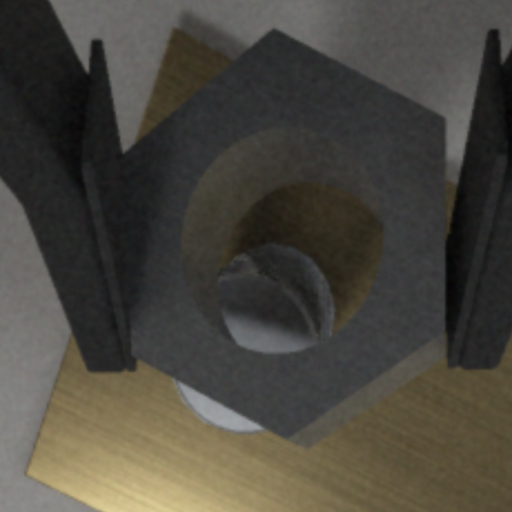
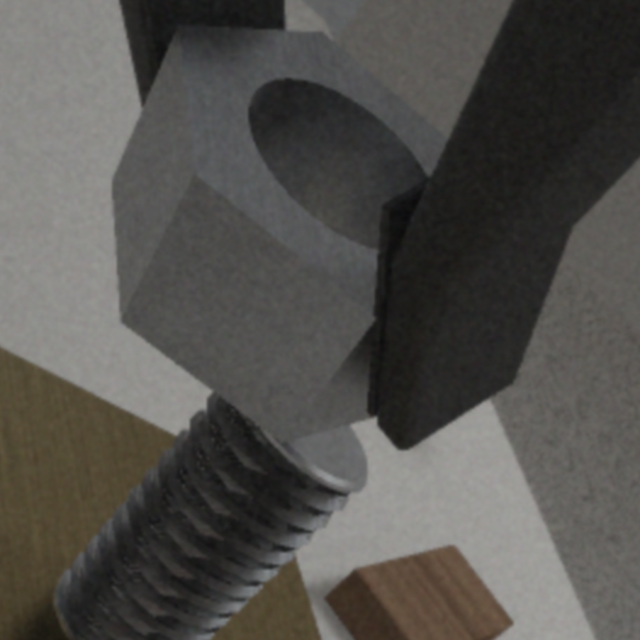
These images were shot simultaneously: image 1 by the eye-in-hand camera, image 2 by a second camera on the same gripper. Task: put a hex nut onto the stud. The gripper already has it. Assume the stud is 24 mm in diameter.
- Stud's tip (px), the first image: [243, 357]
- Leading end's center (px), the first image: [303, 281]
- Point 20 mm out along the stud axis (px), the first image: [225, 384]
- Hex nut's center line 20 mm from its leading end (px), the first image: [280, 244]
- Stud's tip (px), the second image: [308, 418]
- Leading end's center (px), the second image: [261, 301]
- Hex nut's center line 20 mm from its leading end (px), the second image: [345, 167]
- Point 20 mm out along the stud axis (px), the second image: [412, 304]
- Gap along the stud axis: 8.6 mm
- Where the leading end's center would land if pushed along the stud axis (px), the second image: [219, 352]
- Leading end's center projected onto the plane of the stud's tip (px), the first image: [307, 274]
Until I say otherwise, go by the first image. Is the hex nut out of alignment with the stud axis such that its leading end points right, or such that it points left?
Right
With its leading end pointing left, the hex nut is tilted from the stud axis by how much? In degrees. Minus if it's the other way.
-5
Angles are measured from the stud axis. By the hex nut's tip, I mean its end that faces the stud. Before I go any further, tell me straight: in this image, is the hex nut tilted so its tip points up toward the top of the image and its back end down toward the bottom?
No
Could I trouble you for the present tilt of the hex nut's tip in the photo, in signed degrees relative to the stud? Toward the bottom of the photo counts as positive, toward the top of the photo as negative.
+17°
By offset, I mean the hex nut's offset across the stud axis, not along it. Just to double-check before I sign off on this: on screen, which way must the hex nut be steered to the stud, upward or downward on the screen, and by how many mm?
Downward, 11.6 mm
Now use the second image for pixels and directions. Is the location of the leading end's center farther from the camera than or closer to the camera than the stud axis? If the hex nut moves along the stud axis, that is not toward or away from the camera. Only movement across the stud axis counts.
Closer
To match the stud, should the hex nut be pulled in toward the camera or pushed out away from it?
Pushed out
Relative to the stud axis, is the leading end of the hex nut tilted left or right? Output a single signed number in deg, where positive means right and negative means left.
5
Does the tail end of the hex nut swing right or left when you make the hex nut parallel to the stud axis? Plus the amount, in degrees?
Right, 5°
